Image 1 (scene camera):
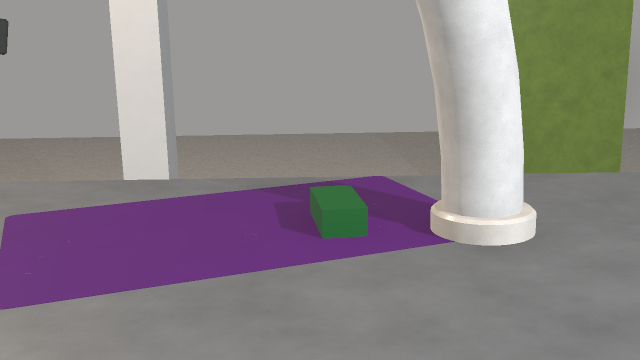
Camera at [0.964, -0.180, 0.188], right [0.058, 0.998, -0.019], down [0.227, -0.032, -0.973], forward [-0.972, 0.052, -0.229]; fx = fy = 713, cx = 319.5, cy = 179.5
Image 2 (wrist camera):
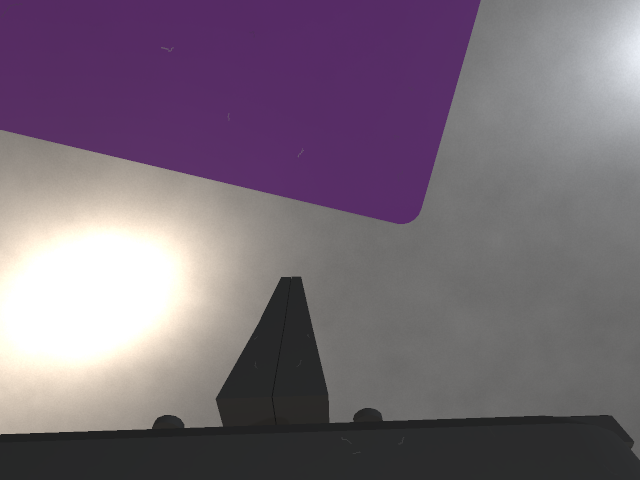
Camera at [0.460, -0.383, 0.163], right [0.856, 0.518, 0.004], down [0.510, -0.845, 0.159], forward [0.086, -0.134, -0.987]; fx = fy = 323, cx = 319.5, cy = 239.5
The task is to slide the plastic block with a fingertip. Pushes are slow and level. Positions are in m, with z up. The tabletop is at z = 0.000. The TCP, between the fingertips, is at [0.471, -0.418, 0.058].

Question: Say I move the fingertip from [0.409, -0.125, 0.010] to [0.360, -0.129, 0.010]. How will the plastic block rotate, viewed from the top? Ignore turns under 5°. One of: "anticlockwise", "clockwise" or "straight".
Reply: straight
